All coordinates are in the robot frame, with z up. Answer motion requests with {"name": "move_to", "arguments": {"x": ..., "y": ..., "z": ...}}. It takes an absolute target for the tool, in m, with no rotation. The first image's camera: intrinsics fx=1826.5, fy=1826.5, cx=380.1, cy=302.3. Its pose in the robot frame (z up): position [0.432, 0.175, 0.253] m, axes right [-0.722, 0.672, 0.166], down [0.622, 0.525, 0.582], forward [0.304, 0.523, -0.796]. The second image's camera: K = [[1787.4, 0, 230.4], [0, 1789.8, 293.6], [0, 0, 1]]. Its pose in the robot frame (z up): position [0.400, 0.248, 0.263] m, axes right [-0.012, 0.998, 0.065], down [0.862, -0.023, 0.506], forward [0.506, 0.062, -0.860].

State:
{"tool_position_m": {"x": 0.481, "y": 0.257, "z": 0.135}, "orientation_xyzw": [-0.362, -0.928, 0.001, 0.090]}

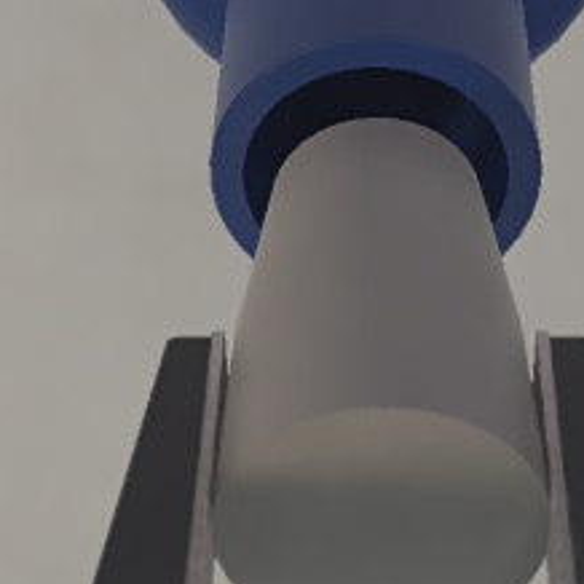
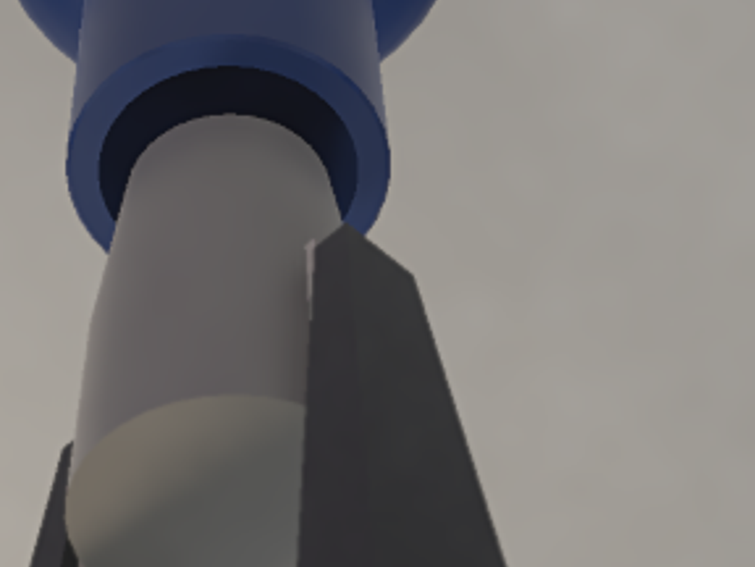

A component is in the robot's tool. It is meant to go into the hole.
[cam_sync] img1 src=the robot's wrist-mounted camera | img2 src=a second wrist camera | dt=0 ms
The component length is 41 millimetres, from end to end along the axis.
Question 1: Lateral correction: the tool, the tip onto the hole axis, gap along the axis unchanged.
{"name": "move_to", "arguments": {"x": 0.481, "y": 0.257, "z": 0.135}}
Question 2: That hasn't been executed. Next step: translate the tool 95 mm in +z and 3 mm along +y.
{"name": "move_to", "arguments": {"x": 0.481, "y": 0.260, "z": 0.230}}
